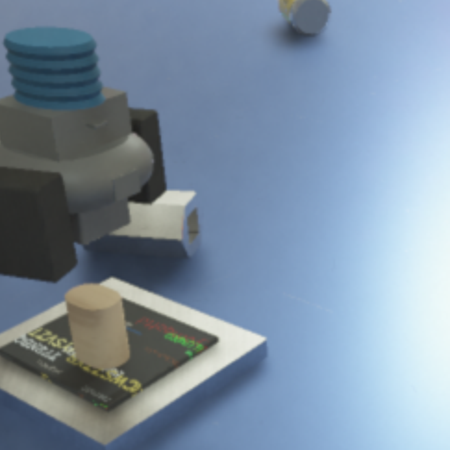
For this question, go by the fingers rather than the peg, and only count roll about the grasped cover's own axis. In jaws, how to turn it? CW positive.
-18.7°

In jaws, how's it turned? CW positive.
+18.7°
